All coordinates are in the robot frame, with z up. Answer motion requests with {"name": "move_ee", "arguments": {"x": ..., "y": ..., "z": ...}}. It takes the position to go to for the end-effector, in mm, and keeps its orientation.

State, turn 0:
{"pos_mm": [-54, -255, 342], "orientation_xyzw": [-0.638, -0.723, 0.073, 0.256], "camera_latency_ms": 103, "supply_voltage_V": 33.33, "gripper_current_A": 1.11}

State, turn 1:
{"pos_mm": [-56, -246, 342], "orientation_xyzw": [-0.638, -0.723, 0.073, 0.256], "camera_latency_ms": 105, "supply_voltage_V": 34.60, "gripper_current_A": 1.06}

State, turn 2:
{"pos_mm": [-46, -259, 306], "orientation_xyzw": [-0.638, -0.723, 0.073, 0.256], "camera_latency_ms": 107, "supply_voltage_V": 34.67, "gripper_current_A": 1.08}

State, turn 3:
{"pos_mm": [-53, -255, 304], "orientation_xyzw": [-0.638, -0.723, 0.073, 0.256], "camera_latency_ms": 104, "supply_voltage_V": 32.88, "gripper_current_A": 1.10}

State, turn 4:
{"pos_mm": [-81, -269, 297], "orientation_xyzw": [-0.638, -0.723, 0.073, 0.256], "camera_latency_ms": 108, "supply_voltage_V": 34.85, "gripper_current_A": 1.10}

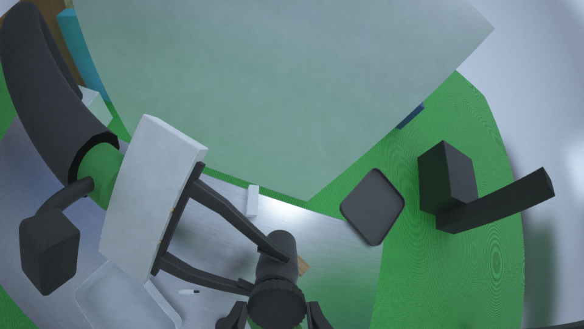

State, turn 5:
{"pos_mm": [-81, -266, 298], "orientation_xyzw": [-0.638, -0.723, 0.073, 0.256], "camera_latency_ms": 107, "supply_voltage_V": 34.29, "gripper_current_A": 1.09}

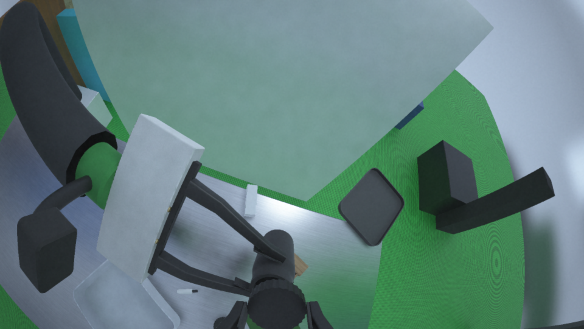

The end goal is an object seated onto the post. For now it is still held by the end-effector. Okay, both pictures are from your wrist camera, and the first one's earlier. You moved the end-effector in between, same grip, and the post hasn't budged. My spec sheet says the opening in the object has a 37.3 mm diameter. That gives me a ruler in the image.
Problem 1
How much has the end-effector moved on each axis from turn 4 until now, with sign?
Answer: [0, 3, 1]
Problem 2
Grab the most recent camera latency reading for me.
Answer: 107 ms
